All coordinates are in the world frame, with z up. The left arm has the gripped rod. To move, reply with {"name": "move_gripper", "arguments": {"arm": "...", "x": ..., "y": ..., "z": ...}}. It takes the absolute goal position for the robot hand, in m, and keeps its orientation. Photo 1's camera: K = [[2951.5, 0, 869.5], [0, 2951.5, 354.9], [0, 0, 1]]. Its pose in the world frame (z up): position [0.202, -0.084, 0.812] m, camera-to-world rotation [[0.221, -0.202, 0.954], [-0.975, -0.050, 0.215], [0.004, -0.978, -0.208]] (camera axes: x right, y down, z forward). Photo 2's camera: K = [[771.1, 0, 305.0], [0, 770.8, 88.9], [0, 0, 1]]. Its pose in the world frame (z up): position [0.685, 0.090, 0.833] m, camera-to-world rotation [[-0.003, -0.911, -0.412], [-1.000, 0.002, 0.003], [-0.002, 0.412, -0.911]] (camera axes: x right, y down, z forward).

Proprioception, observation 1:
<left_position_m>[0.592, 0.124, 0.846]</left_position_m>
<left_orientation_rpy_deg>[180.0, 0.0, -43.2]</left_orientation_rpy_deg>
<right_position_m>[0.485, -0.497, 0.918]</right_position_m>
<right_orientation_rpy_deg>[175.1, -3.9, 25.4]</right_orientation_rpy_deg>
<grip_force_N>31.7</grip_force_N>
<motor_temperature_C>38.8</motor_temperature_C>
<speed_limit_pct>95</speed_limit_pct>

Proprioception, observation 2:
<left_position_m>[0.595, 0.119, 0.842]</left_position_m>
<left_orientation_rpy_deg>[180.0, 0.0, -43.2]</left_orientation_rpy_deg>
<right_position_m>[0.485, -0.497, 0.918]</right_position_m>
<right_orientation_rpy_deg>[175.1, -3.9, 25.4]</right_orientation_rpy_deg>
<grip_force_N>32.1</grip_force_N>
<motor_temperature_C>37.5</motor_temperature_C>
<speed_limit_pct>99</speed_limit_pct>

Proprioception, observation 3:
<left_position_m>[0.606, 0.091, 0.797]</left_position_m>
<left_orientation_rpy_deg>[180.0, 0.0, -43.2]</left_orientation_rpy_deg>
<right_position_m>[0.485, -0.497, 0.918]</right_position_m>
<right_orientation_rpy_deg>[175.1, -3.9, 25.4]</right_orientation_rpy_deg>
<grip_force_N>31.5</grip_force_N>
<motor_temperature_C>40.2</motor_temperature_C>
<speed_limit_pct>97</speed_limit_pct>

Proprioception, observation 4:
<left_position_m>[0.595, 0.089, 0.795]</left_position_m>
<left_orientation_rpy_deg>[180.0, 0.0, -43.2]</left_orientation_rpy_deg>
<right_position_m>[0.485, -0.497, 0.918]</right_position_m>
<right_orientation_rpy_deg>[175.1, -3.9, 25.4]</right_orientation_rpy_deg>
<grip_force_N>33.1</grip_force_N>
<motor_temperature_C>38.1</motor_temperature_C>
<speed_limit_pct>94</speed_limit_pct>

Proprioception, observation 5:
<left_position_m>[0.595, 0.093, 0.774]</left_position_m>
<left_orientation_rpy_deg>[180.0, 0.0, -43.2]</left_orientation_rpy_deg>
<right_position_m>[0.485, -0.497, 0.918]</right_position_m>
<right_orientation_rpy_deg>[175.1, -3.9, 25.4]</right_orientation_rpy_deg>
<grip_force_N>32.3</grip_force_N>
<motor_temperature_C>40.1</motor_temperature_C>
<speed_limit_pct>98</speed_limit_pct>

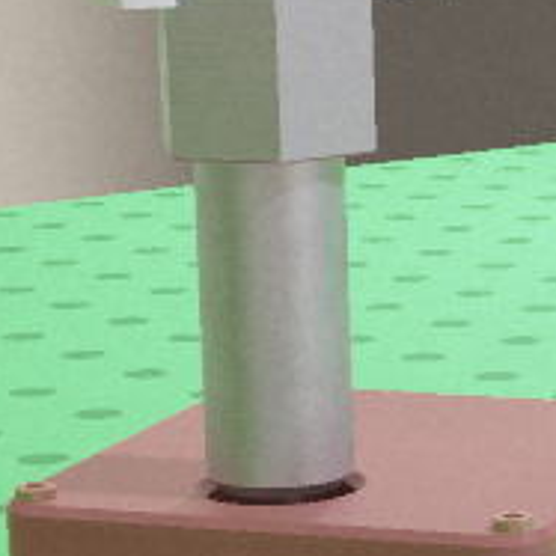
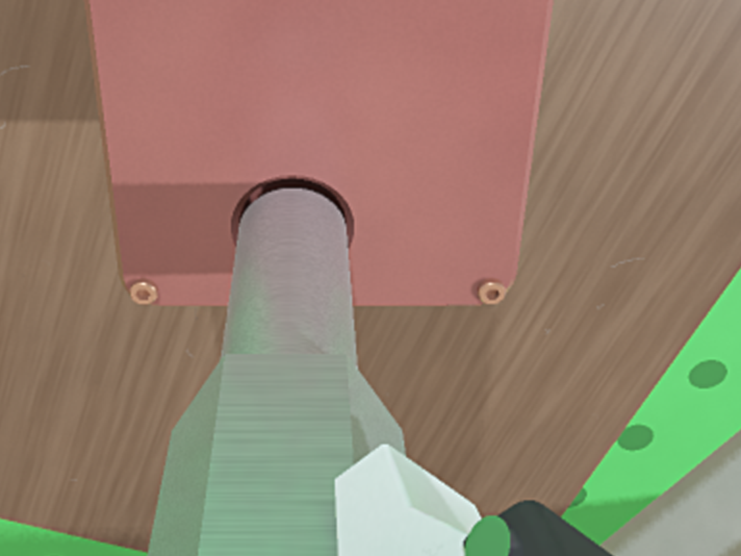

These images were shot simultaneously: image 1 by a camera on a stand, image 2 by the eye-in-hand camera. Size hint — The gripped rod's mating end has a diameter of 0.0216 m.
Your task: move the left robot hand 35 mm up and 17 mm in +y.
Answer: {"name": "move_gripper", "arguments": {"arm": "left", "x": 0.595, "y": 0.110, "z": 0.809}}
